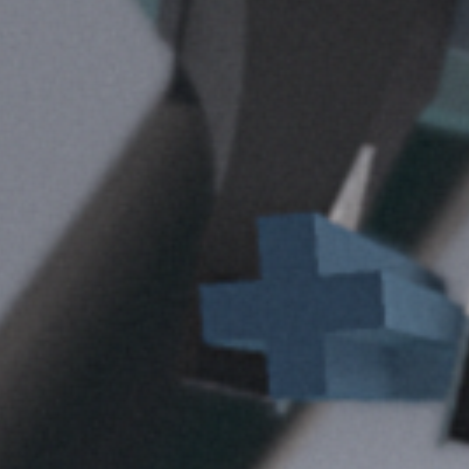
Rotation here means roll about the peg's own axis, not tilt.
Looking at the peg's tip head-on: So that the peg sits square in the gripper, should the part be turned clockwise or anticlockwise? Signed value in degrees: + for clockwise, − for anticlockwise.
17

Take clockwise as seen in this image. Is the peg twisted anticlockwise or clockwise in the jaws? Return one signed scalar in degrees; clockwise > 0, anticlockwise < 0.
-17

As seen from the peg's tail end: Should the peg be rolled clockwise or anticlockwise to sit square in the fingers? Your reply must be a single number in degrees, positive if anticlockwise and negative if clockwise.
17

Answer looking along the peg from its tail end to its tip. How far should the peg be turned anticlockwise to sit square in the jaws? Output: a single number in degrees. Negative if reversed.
17
